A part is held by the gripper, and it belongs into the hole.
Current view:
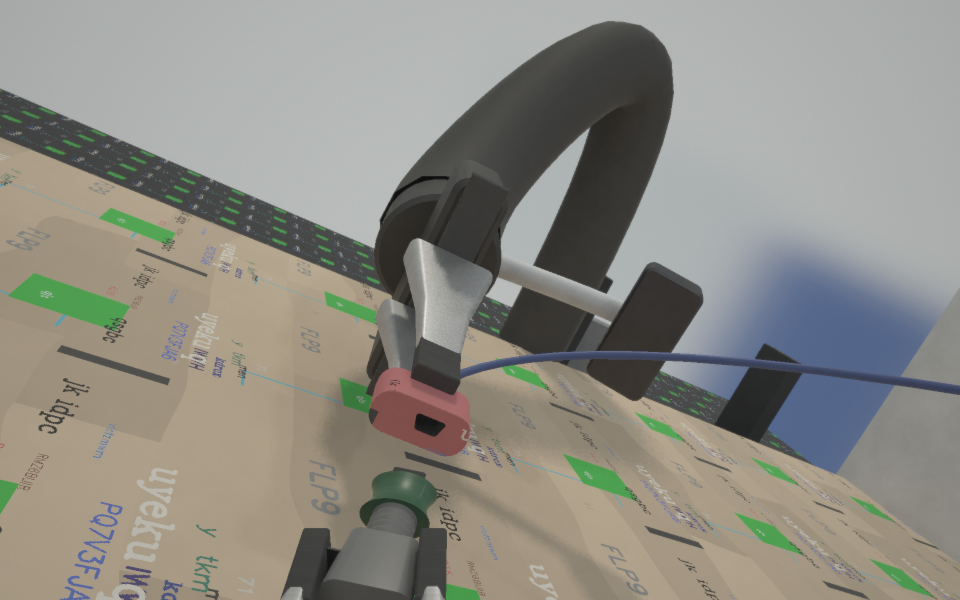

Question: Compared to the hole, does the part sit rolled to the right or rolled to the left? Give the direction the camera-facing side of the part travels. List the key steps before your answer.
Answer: Across its tip, its midline runs from [393, 474] to [424, 480]
Matched to the hole, that would run from [395, 470] to [422, 483]
So it's rolled about 17° to the left
Answer: left
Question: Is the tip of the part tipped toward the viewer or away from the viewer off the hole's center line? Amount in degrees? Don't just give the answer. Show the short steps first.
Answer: Tip at [409, 477]
30 mm back along its center line: [385, 546]
If it were straight, that would be at [399, 552]
The difference has a component of 4.6 px toward the viewer
At about 3.4 px/mm, that's 4.6 / 3.4 = 1.4 mm
Its back end leans asin(1.4 / 30) = 3° that way, so its tip points away from the viewer
Answer: away, 3°
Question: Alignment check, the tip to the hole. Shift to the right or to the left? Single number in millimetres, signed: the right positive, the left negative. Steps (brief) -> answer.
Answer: Tip at [409, 477], hole at [428, 425]
Gap along the axis ≈ 25.5 mm
Pushed straight in, it lands at [414, 428]
Its miss has a component of 13.0 px to the left
Scale that way ≈ 3.19 px/mm
Offset = 13.0 / 3.19 = 4.1 mm
Answer: 4.1
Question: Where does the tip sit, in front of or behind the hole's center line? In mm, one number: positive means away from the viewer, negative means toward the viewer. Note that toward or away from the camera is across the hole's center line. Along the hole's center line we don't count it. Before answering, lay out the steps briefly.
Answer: Tip at [409, 477], hole at [428, 425]
Gap along the axis ≈ 25.5 mm
Pushed straight in, it lands at [414, 428]
Its miss has a component of 4.1 px away from the viewer
Scale that way ≈ 2.77 px/mm
Offset = 4.1 / 2.77 = 1.5 mm
Answer: 1.5
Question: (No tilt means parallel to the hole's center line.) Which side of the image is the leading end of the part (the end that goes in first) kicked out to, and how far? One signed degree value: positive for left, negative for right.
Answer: -7°
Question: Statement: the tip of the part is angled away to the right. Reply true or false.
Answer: true
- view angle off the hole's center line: 31°
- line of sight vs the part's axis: 34°
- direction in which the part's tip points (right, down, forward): [0.09, -0.29, 0.95]
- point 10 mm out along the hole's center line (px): [426, 443]
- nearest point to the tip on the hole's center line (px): [424, 474]
